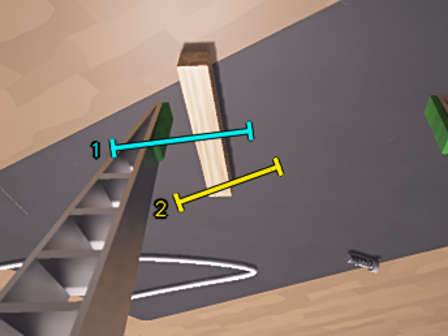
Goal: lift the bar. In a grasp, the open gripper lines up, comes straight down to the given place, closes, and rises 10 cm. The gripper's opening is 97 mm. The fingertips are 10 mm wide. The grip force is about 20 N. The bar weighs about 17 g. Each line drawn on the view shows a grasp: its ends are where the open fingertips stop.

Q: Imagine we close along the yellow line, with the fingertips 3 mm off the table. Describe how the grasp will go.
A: It slips out as the fingers close.
